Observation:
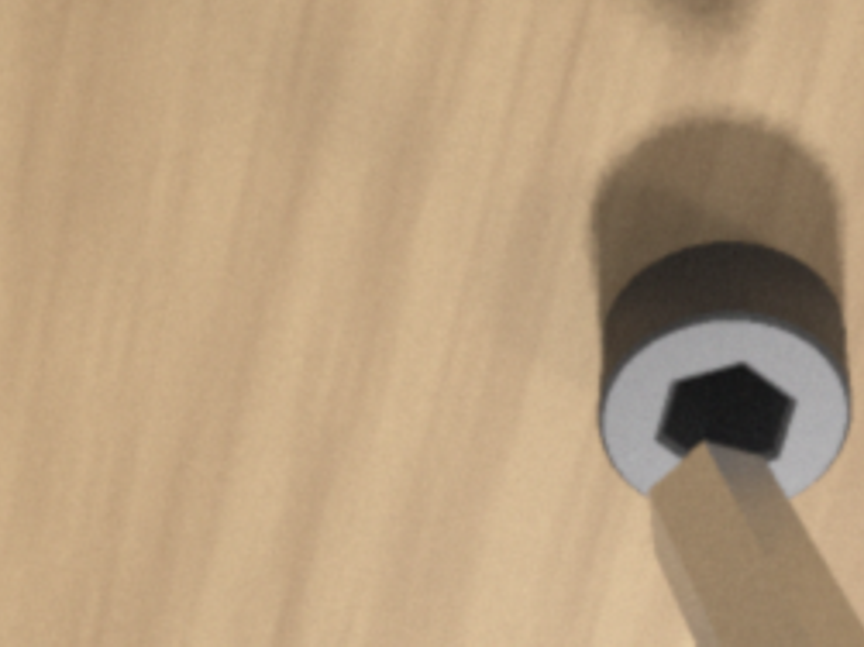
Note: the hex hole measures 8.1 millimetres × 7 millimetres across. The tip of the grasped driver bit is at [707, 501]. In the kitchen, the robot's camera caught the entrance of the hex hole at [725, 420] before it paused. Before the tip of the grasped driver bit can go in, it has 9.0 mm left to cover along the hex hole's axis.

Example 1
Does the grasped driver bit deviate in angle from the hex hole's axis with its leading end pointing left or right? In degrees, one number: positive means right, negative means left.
-15
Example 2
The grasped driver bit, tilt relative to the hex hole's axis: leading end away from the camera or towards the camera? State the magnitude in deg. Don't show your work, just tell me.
Away, 13 degrees
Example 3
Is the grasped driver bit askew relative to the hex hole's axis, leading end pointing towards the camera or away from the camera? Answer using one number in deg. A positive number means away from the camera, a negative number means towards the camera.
13
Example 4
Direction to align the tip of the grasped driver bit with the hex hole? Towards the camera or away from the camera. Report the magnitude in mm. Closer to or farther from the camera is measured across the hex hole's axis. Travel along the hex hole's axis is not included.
Away, 2.2 mm
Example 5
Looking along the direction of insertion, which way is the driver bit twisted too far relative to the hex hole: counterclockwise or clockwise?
counterclockwise
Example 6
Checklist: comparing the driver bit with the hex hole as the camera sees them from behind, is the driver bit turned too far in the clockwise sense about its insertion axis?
No
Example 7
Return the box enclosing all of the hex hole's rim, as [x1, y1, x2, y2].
[663, 369, 788, 470]
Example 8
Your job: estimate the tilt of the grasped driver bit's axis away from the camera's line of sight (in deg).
34 degrees
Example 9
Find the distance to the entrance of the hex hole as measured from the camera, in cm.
14.0 cm
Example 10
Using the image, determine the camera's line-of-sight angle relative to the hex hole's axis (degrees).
41 degrees
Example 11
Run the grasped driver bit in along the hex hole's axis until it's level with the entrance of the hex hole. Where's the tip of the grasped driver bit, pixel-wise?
[706, 391]
